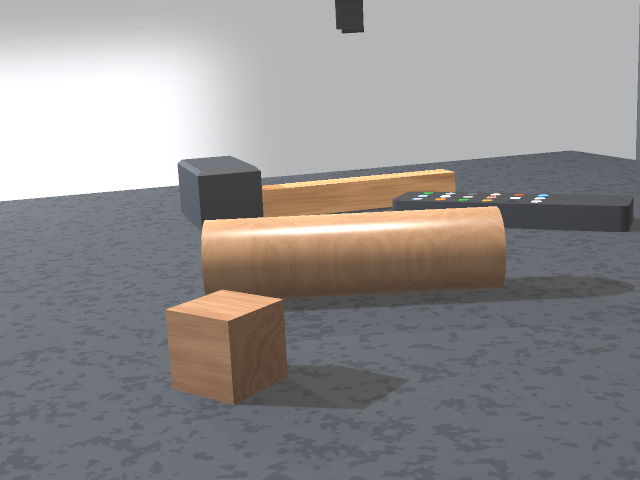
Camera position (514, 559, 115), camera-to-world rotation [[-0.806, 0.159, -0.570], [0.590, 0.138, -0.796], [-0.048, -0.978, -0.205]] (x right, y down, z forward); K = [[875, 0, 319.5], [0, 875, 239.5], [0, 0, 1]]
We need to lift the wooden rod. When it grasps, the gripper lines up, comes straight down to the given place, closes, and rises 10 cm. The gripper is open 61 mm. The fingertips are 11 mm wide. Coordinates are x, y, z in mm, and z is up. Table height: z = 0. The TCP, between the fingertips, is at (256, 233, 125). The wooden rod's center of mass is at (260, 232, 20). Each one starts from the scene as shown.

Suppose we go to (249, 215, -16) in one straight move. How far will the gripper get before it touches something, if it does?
About 95 mm

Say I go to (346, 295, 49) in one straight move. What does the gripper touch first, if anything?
Nothing

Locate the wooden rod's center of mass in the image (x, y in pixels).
(352, 254)

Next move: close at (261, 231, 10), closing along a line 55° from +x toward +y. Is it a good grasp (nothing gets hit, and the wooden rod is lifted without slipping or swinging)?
Yes

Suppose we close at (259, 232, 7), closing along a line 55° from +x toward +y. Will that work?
Yes

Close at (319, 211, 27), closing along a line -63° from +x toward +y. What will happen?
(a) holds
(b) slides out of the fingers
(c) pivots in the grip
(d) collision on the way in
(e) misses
b
